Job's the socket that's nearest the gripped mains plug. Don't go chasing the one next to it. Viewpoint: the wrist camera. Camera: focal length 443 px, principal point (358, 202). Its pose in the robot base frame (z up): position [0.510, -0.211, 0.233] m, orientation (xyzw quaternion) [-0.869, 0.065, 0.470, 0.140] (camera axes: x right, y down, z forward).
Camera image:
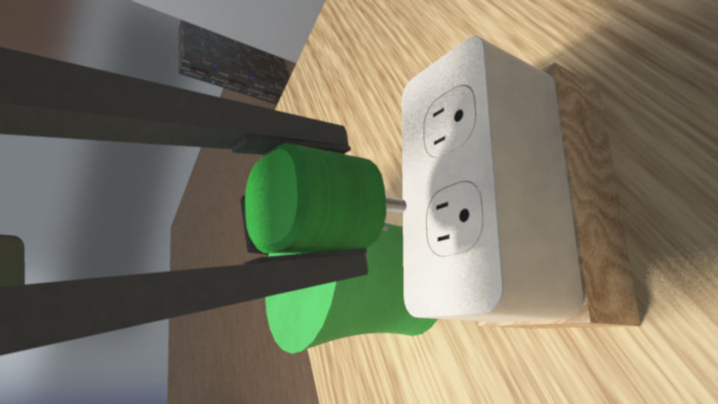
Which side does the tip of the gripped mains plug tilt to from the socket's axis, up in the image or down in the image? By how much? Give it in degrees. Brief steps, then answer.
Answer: Tip at (390, 209)
30 mm back along its center line: (320, 203)
If it were straight, that would be at (314, 193)
The difference has a component of 8.3 px down in the image
At about 3.22 px/mm, that's 8.3 / 3.22 = 2.6 mm
Its rear end leans asin(2.6 / 30) = 5° that way, so its tip points up in the image
Answer: 5 degrees up
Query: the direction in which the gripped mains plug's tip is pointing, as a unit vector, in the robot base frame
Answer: [-0.12, 0.14, -0.98]
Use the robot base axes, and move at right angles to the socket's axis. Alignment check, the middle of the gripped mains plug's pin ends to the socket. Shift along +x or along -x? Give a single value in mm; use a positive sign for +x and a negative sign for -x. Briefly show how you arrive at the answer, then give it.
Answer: Move down in the image ≈ -1.6 mm, along [-0.36, -0.93, 0.00]
Move farther from the camera ≈ -4.3 mm, along [-0.93, 0.36, 0.00]
x: -1.6 × -0.36 + -4.3 × -0.93 = 4.6 mm
Answer: +4.6
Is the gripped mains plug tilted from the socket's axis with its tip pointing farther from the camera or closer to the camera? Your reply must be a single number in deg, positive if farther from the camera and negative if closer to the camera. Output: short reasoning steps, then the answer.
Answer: If it were straight, the gripped mains plug would be seen about 54° from end-on
It's seen about 46° from end-on
Its rear end leans 54 - 46 = 8° closer to the camera, so its tip points farther from the camera
Answer: +8
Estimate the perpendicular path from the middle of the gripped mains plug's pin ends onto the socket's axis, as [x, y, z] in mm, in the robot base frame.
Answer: [4.6, 0.0, 0.0]
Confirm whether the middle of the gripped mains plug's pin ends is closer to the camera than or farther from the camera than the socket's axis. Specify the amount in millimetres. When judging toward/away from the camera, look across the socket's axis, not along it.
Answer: 4.3 mm farther
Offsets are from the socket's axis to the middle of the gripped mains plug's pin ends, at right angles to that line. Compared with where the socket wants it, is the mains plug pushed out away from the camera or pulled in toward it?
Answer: Pushed out
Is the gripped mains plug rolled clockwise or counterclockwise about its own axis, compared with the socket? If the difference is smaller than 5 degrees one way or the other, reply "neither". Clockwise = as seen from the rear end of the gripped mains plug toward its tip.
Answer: neither
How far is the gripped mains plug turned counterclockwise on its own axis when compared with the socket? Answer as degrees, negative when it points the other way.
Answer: 0
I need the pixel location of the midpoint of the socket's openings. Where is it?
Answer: (452, 218)
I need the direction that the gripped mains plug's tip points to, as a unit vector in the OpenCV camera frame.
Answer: [0.76, 0.08, 0.65]
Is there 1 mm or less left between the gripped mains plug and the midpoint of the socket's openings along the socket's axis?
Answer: no
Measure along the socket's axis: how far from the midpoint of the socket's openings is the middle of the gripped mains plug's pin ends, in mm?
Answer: 25.3 mm
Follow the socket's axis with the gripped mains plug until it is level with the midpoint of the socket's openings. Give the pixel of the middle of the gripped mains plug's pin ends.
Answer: (443, 221)
